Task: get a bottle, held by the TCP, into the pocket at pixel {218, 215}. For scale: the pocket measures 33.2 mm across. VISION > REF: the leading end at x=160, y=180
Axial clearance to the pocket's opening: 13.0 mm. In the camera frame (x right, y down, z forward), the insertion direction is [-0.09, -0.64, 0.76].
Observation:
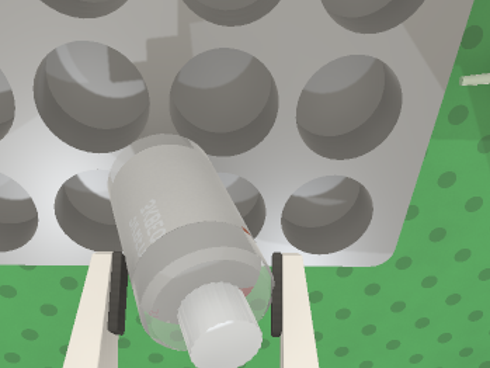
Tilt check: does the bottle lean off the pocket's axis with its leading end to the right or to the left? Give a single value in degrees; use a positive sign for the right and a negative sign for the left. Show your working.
Leading end at x=160, y=180
50 mm back along its center line: x=203, y=287
If it were straight, that would be at x=153, y=286
The difference has a component of 49.2 px to the right
At about 4.33 px/mm, that's 49.2 / 4.33 = 11.4 mm
Its rear end leans asin(11.4 / 50) = 13° that way, so its leading end points to the left
So: -13

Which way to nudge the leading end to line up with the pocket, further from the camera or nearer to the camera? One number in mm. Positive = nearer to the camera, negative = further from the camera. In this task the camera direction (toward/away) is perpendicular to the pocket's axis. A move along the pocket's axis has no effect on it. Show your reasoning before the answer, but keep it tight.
Leading end at x=160, y=180, pocket at x=218, y=215
Gap along the axis ≈ 13.0 mm
Pushed straight in, it lands at x=161, y=160
Its miss has a component of 55.4 px nearer to the camera
Scale that way ≈ 2.65 px/mm
Offset = 55.4 / 2.65 = 20.9 mm
So: -20.9

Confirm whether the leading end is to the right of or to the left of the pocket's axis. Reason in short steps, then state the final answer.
Leading end at x=160, y=180, pocket at x=218, y=215
Gap along the axis ≈ 13.0 mm
Pushed straight in, it lands at x=161, y=160
Its miss has a component of 55.3 px to the left
Scale that way ≈ 3.0 px/mm
Offset = 55.3 / 3.0 = 18.4 mm
So: Left

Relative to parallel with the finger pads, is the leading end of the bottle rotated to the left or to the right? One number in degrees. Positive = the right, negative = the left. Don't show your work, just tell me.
-19

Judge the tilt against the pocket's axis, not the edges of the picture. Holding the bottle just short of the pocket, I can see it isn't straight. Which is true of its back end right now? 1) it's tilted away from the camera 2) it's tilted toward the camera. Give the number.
1

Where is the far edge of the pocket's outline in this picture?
x=218, y=253

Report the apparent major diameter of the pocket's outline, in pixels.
95

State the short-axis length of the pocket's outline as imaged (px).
81

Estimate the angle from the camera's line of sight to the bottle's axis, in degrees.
32

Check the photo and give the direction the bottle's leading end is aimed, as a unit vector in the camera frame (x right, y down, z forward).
[-0.31, -0.65, 0.70]

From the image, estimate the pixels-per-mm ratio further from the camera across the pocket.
2.4
